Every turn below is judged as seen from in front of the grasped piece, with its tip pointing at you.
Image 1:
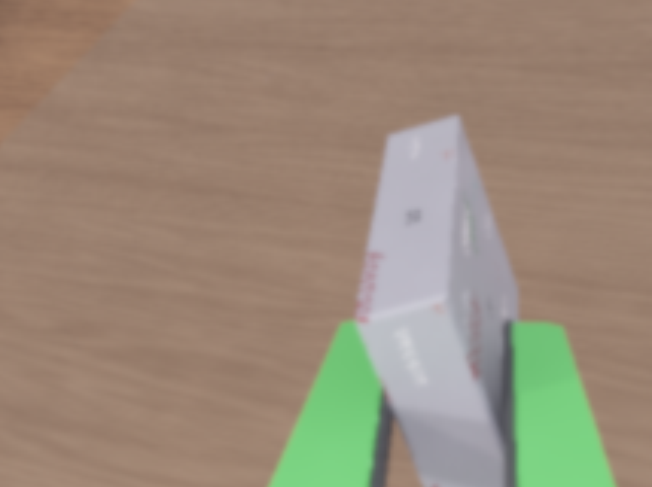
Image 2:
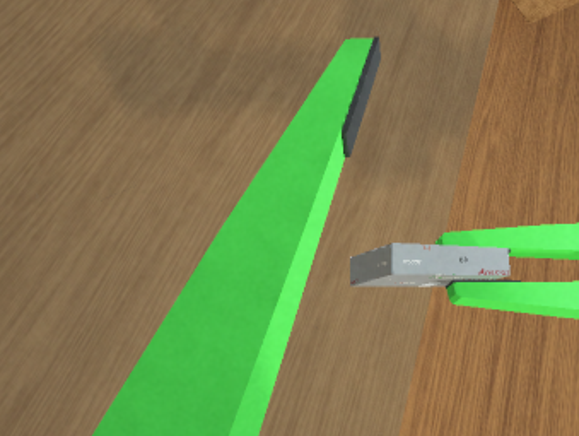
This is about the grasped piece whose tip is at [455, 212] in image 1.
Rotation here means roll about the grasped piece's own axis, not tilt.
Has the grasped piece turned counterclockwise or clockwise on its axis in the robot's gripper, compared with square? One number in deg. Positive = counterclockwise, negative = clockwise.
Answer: -18
